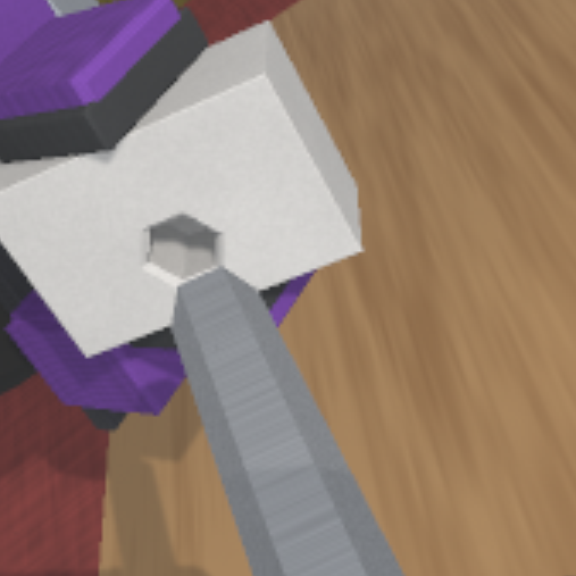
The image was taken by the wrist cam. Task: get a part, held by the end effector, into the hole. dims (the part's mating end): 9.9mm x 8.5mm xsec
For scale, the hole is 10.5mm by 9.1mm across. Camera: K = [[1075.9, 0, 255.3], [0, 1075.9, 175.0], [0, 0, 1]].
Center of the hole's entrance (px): (182, 252)
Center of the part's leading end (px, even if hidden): (213, 306)
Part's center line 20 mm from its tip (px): (257, 412)
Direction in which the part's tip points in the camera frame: [-0.23, -0.36, 0.90]
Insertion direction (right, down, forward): [0.04, -0.51, 0.86]
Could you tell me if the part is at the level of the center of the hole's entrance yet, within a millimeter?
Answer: No
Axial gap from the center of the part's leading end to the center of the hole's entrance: 27.5 mm
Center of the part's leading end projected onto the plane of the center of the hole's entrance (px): (228, 173)
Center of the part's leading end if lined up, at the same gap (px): (158, 392)
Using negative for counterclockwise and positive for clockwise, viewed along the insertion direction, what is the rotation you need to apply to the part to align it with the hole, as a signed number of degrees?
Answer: -8°
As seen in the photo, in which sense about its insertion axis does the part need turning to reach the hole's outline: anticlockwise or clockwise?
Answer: anticlockwise
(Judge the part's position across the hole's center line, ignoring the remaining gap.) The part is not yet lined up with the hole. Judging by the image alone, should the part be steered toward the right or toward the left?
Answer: Toward the left
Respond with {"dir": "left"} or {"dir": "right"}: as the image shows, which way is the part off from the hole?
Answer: {"dir": "right"}
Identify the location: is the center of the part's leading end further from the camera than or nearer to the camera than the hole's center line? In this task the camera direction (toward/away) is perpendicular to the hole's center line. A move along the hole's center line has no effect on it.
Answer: Nearer
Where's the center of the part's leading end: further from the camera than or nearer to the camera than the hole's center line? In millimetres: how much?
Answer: 13.0 mm nearer
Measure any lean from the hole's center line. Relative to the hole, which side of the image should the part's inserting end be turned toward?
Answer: Right
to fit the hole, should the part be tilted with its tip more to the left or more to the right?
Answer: right
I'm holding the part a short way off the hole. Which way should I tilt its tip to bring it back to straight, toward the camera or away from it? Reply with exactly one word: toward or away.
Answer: toward
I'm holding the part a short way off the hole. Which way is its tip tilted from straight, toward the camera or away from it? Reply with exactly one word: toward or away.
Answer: away
